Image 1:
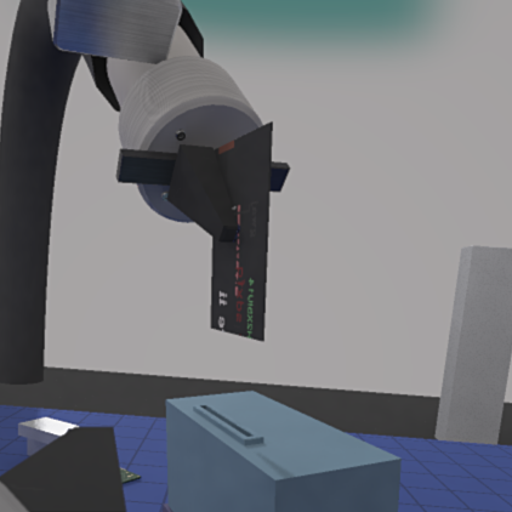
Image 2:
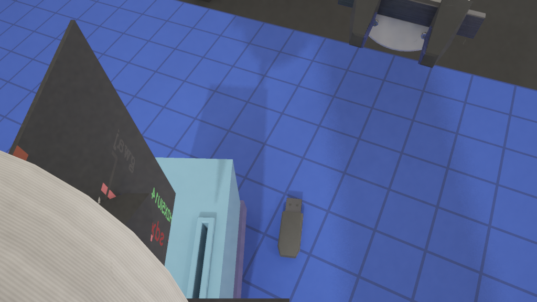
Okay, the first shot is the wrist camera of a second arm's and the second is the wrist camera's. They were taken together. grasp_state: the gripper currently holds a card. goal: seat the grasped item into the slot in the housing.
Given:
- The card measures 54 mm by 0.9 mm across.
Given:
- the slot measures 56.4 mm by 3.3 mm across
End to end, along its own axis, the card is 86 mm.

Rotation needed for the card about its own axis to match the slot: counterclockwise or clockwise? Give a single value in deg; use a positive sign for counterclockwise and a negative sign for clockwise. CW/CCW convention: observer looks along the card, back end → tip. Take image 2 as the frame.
-2
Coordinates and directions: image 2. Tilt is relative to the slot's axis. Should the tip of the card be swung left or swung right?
It should be swung left.
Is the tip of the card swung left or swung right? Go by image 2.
It's swung right.
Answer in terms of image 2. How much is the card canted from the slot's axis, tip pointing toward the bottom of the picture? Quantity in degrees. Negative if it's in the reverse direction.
0
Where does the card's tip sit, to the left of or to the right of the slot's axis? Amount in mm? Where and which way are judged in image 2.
5.6 mm left
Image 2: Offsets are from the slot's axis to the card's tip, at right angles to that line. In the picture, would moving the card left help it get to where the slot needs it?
No
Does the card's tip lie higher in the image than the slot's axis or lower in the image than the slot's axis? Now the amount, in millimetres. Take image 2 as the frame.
0.9 mm lower
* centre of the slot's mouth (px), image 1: (224, 419)
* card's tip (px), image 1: (234, 334)
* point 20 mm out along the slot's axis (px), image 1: (224, 377)
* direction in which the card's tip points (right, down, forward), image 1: [-0.02, 0.98, 0.18]
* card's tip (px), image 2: (164, 257)
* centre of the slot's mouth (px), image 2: (198, 278)
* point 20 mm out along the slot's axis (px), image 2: (189, 267)
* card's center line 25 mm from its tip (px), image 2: (143, 235)
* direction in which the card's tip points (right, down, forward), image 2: [0.03, 0.53, 0.85]
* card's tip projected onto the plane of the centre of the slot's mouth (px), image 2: (186, 280)
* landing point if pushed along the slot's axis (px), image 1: (234, 417)
